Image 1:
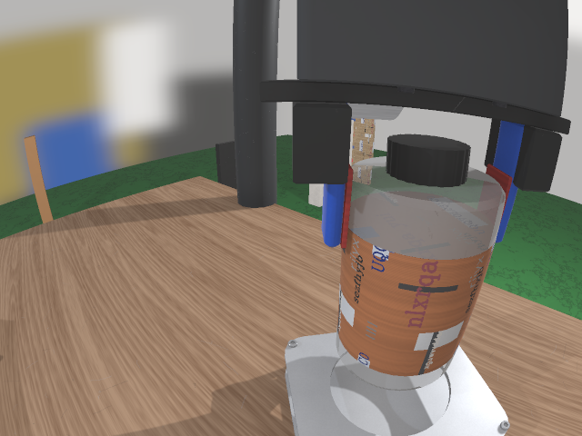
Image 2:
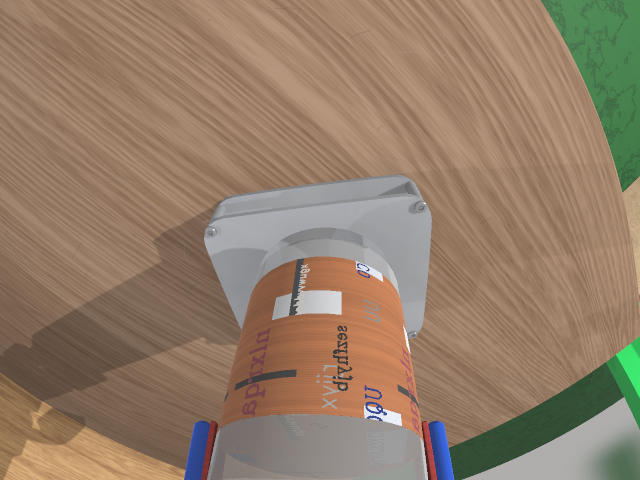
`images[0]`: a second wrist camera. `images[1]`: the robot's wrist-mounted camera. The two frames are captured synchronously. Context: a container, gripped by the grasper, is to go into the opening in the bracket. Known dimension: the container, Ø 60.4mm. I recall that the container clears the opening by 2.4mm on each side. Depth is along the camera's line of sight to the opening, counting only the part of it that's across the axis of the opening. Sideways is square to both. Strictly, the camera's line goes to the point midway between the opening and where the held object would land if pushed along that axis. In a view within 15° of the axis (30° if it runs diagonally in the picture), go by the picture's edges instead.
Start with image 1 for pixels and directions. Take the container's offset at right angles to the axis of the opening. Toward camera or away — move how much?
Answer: 9.8 mm toward the camera.
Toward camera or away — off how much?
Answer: 9.8 mm away from the camera.
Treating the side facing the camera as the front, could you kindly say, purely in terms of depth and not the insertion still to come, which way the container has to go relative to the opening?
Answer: Toward the front
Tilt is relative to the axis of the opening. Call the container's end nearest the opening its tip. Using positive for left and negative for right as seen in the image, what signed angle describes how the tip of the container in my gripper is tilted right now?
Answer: -1.9°
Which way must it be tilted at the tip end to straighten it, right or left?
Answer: left
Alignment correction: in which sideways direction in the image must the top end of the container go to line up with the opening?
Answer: Right
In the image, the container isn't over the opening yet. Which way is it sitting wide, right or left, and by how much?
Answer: Left, 5.4 mm
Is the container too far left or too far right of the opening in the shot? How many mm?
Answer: Left, 5.4 mm
